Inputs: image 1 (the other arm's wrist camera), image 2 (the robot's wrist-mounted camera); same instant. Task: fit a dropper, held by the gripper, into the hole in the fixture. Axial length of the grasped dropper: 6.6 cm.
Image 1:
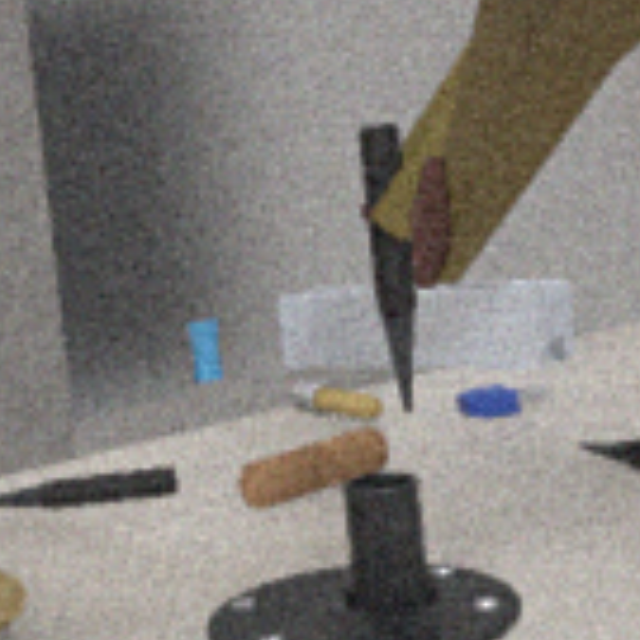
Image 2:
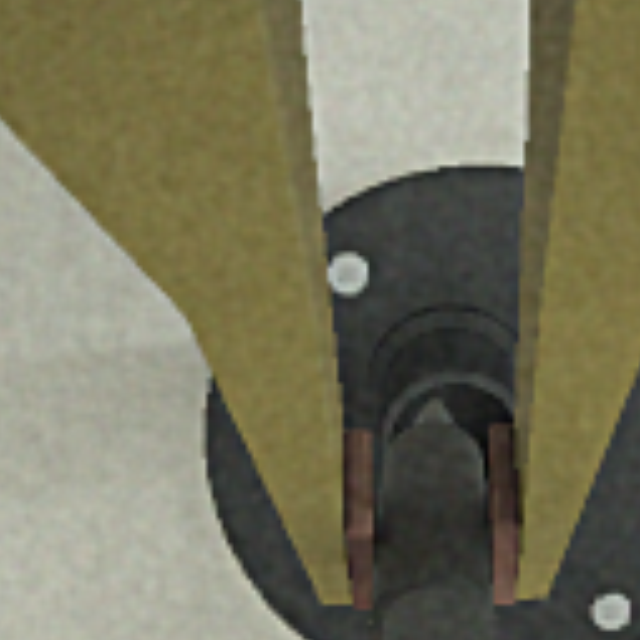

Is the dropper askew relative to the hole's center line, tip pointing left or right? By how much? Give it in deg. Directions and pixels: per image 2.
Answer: 1° right

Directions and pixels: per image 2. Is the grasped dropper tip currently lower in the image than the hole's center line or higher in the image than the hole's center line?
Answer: Higher

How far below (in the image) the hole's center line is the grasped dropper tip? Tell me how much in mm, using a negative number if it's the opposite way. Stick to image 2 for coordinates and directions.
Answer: -8.6

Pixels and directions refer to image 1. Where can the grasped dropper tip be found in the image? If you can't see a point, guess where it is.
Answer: [408, 412]

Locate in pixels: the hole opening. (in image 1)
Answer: [379, 480]

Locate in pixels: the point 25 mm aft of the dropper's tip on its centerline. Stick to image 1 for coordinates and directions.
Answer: [396, 304]

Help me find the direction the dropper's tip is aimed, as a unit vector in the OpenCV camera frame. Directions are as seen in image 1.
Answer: [0.11, 0.99, 0.05]

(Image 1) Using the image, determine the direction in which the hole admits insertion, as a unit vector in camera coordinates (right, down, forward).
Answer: [0.11, 0.99, 0.06]

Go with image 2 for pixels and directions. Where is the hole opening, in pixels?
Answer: [455, 446]

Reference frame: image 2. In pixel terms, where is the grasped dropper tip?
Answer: [434, 406]

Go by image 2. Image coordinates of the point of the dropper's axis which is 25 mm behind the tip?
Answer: [433, 473]

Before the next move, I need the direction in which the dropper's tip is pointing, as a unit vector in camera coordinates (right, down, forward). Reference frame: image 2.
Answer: [-0.03, -0.31, 0.95]

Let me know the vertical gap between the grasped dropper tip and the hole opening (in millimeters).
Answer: 14.4

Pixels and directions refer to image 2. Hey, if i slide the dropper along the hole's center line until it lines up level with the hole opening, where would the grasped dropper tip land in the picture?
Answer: [432, 373]

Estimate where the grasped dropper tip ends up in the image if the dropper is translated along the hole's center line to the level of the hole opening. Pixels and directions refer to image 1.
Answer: [414, 473]
